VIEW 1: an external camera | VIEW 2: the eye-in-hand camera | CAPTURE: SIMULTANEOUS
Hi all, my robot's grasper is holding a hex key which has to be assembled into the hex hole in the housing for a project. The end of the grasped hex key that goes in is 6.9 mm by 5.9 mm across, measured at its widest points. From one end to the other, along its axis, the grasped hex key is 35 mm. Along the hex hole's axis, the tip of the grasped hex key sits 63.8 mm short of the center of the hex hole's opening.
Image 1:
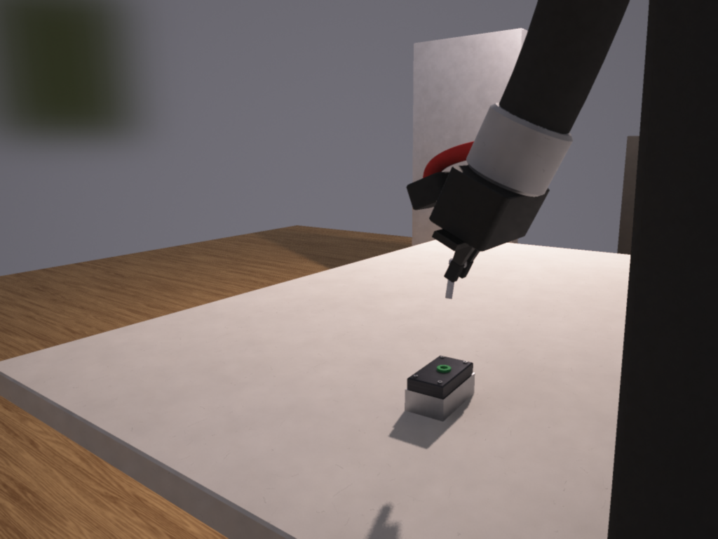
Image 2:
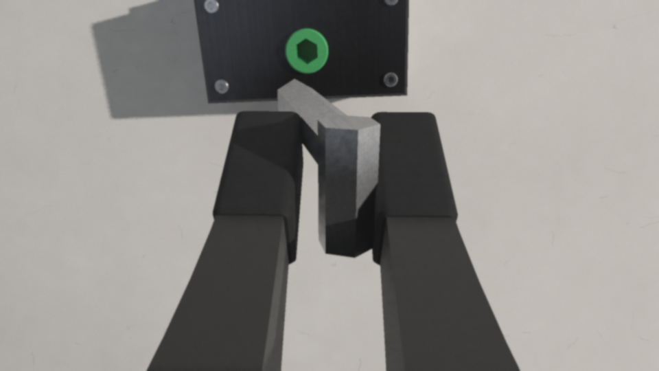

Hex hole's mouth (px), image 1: [443, 367]
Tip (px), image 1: [448, 298]
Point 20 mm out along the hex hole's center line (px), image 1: [444, 346]
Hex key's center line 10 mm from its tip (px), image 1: [450, 287]
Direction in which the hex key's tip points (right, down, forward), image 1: [-0.15, 0.99, 0.00]
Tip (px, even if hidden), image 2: [294, 98]
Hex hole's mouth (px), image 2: [306, 51]
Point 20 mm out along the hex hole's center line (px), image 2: [301, 58]
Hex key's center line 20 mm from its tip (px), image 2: [322, 126]
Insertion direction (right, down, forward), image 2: [0.01, -0.37, 0.93]
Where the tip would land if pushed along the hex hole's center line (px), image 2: [312, 58]
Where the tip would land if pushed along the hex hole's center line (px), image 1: [446, 367]
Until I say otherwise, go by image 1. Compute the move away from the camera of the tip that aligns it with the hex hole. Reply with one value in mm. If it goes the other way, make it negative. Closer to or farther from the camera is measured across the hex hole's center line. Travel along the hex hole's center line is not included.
-0.6
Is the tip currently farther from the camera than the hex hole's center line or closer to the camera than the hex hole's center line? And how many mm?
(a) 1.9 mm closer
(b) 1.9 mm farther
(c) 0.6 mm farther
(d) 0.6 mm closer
c
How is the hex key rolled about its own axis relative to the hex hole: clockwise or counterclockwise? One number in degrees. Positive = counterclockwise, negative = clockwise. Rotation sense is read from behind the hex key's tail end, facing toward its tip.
-3
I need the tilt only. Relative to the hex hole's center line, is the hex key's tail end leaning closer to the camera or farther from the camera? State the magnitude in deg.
14° farther
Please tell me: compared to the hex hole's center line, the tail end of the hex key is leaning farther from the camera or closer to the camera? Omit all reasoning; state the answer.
Farther
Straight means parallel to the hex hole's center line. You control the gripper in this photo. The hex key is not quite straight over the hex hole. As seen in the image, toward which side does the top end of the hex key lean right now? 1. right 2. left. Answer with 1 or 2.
1
